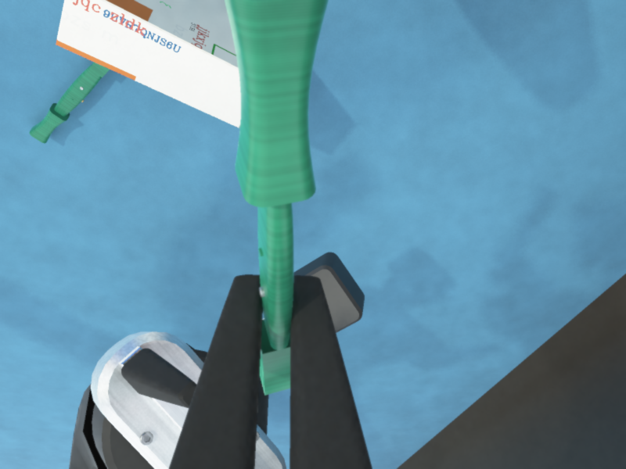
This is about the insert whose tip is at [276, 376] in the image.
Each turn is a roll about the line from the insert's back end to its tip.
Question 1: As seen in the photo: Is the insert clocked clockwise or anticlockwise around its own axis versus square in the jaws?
anticlockwise
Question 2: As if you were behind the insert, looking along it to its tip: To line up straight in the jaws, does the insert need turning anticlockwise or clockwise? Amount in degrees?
clockwise, 16°
